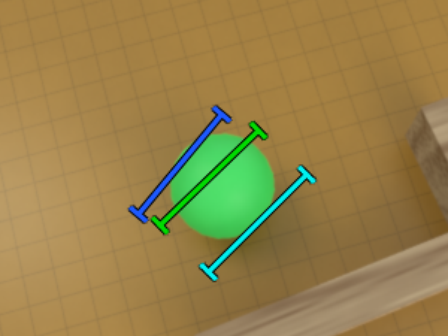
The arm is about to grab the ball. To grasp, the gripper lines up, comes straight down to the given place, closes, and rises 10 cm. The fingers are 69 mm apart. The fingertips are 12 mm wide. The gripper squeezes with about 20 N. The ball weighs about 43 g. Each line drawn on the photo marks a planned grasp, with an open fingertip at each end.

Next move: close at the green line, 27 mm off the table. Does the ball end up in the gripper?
Yes.
